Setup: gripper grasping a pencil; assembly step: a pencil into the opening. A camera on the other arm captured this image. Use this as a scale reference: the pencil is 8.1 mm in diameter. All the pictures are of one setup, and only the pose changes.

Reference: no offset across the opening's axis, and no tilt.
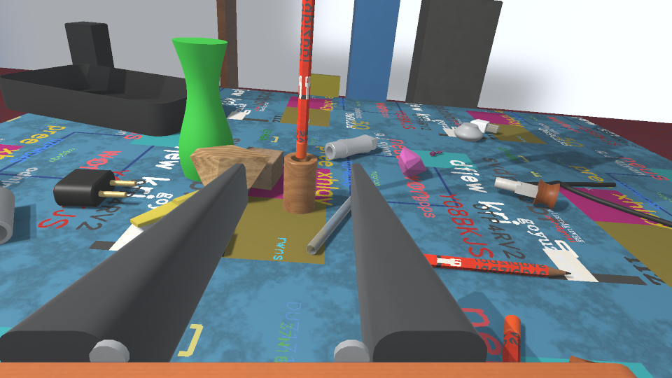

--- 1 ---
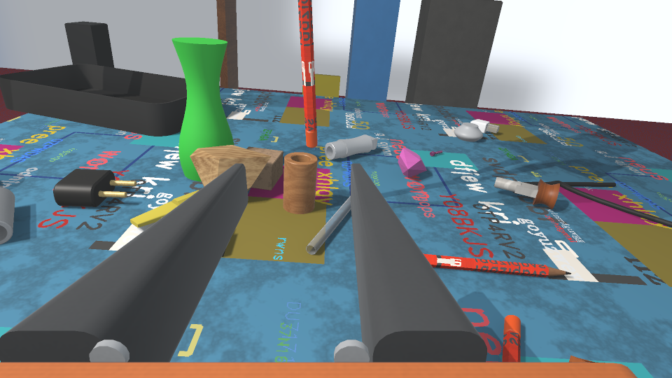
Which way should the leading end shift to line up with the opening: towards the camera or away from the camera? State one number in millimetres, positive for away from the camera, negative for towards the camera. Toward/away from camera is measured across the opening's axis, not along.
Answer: +9.0
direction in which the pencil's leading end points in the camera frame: [0.01, 0.84, 0.55]

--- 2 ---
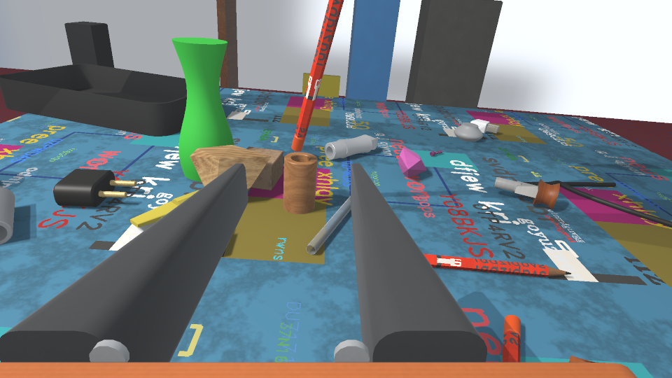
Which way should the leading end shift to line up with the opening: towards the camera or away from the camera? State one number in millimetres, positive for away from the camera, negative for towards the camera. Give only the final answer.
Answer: +3.1
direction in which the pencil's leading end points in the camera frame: [-0.27, 0.69, 0.67]

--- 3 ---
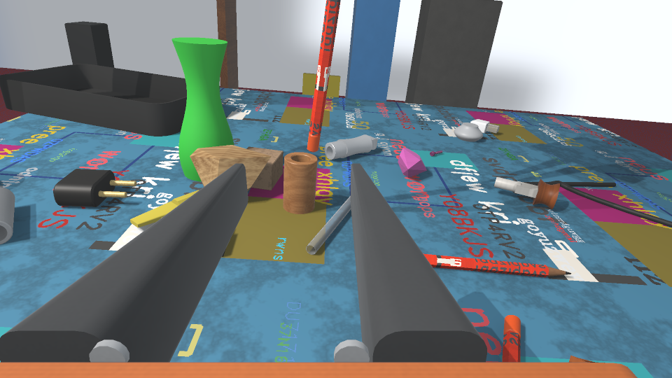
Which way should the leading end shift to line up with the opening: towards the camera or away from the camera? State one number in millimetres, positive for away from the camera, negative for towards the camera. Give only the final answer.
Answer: +14.2
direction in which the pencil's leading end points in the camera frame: [-0.16, 0.82, 0.55]

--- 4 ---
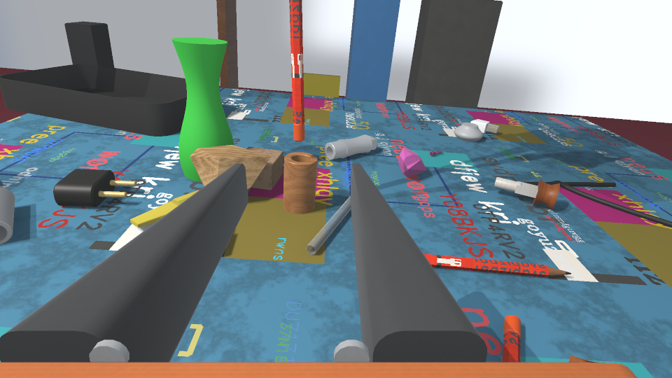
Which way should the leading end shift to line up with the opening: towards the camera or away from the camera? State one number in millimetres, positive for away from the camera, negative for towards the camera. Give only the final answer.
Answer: +1.3
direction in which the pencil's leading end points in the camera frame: [-0.01, 0.91, 0.42]

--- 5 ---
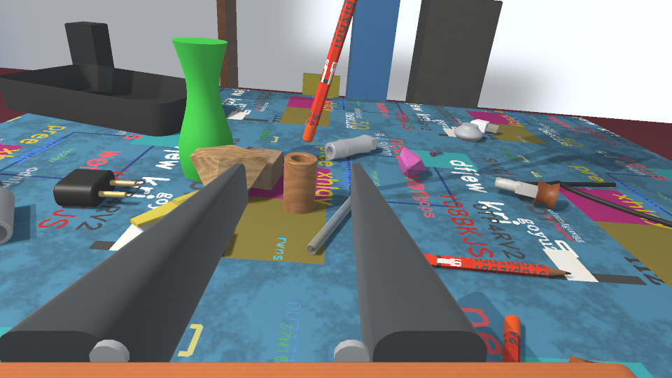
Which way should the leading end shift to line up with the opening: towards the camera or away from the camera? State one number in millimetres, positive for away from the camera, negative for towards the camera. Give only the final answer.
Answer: -3.8
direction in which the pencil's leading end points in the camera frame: [-0.31, 0.85, 0.42]

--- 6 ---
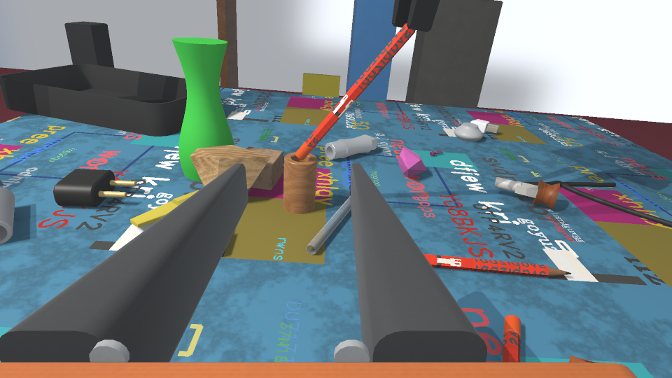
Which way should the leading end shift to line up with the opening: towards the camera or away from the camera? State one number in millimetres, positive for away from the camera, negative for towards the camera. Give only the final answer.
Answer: +2.6
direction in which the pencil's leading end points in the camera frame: [-0.62, 0.62, 0.48]
